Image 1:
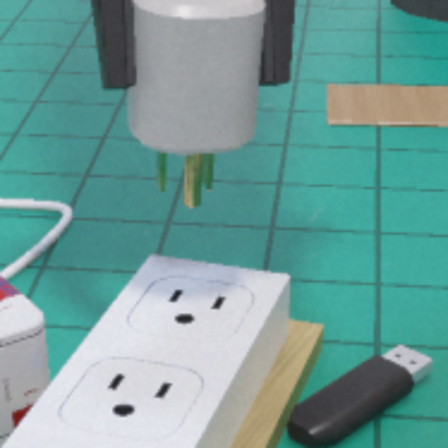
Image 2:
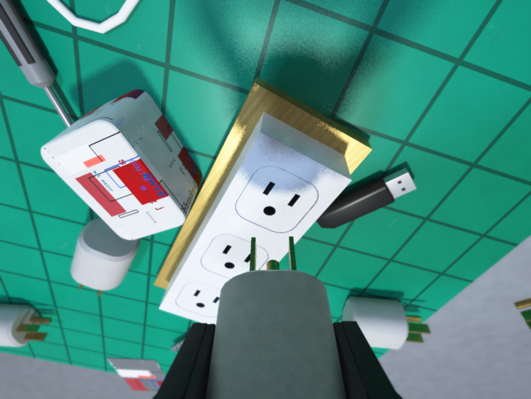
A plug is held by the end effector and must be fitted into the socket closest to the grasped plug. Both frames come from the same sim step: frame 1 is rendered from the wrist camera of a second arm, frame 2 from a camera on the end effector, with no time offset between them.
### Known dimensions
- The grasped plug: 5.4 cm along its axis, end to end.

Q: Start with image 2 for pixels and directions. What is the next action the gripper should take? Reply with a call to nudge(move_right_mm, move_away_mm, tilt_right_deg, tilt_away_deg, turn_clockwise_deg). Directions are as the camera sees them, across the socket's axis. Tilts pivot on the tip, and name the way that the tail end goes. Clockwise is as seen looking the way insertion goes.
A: nudge(0.1, 3.6, -4, -1, 30)
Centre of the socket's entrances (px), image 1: (191, 308)
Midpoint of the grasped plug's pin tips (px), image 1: (187, 195)
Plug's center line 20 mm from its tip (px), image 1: (191, 124)
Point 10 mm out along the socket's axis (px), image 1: (190, 276)
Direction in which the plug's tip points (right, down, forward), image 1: [-0.06, 0.83, 0.56]
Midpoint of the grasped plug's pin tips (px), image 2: (272, 252)
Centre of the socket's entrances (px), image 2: (275, 202)
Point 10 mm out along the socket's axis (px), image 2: (274, 217)
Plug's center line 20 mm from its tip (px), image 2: (273, 302)
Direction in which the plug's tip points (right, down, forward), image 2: [0.00, -0.63, 0.78]
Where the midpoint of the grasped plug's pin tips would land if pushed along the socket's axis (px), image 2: (275, 196)
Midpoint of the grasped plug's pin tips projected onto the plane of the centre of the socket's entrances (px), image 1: (189, 302)
